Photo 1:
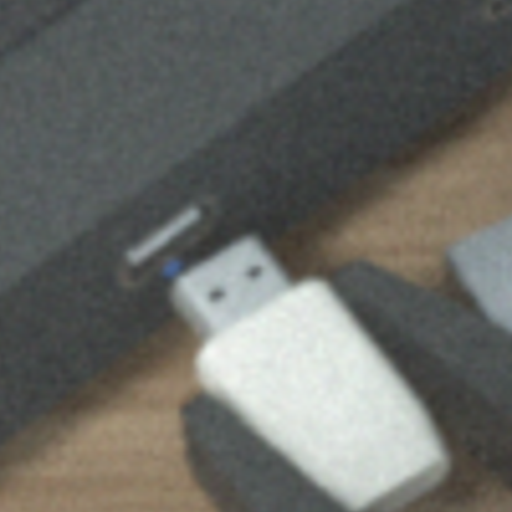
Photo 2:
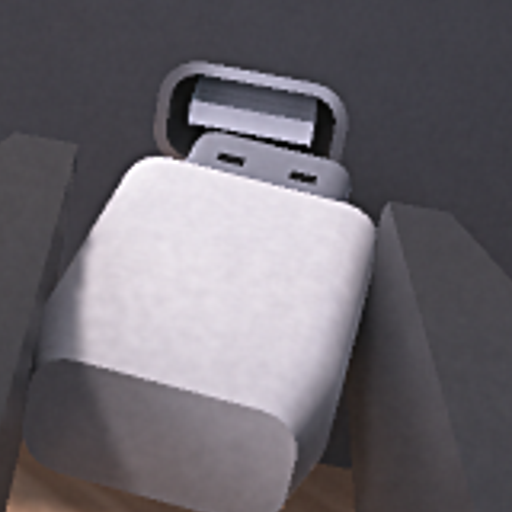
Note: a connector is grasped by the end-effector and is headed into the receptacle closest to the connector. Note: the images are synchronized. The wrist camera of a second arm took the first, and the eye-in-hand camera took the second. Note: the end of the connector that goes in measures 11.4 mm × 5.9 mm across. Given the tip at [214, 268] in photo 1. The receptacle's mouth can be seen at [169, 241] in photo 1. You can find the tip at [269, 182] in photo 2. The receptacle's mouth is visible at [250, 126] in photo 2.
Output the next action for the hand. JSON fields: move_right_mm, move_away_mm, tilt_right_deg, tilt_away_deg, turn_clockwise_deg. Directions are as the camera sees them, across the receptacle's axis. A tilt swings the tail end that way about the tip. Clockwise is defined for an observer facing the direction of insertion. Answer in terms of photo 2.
{"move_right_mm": -2.2, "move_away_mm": -1.8, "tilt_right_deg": 5, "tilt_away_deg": -2, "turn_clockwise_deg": -2}
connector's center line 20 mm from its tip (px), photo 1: [318, 402]
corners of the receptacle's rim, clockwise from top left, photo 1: [124, 257], [209, 195], [212, 224], [128, 286]
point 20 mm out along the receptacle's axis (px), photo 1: [285, 362]
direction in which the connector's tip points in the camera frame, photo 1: [-0.60, -0.74, 0.32]
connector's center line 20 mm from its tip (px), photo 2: [211, 316]
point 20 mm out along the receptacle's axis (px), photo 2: [222, 244]
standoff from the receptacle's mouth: 0.51 cm
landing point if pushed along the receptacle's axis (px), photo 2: [274, 155]
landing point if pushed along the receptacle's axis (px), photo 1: [184, 238]
